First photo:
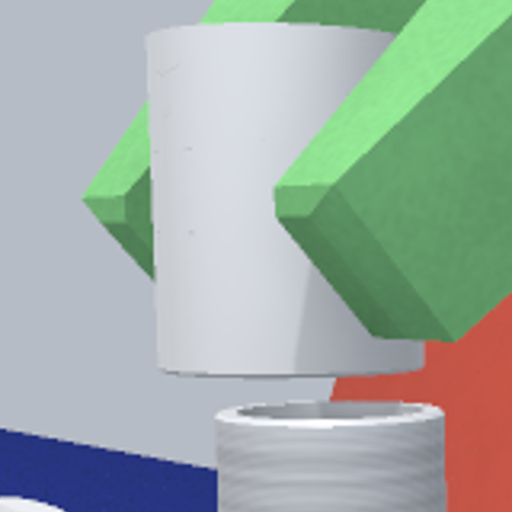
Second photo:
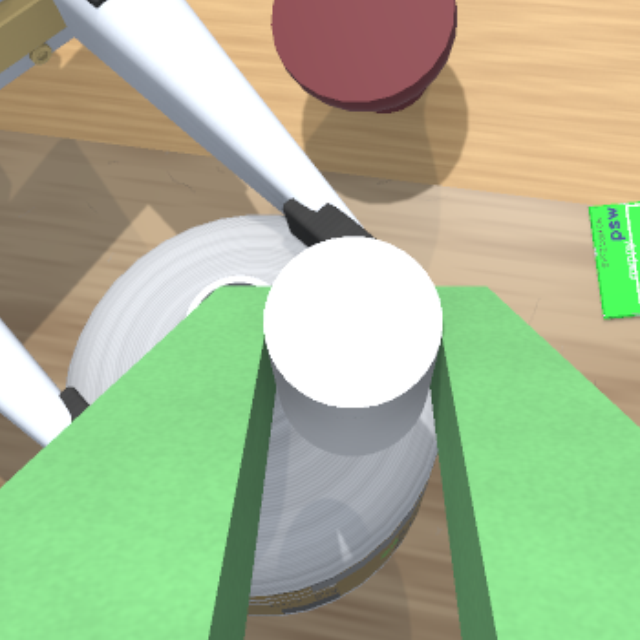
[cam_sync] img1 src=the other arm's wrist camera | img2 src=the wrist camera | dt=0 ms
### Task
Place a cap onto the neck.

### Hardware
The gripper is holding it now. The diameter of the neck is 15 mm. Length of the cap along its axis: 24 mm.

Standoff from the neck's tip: 1.6 mm
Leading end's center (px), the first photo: [293, 369]

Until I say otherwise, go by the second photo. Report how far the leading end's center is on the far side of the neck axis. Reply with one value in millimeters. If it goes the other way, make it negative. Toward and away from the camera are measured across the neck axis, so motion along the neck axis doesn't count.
-11.1
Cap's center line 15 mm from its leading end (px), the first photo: [288, 171]
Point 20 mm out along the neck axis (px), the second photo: [220, 270]
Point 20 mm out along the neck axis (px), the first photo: [324, 101]
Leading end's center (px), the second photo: [353, 379]
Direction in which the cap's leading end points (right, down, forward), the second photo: [-0.01, 0.48, 0.88]
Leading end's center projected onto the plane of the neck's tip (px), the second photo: [353, 382]
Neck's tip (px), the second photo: [236, 324]
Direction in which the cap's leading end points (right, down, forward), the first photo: [0.00, 0.99, 0.13]

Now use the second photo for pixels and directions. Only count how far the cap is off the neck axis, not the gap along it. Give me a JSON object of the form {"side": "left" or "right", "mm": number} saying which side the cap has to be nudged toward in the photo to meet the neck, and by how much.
{"side": "left", "mm": 14.2}

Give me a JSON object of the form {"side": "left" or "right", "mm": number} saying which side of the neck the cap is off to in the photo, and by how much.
{"side": "right", "mm": 14.2}
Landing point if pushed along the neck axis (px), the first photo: [294, 389]
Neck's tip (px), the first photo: [331, 410]

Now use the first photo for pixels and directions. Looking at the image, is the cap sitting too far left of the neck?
Yes

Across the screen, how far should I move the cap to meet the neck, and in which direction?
2.6 mm to the right
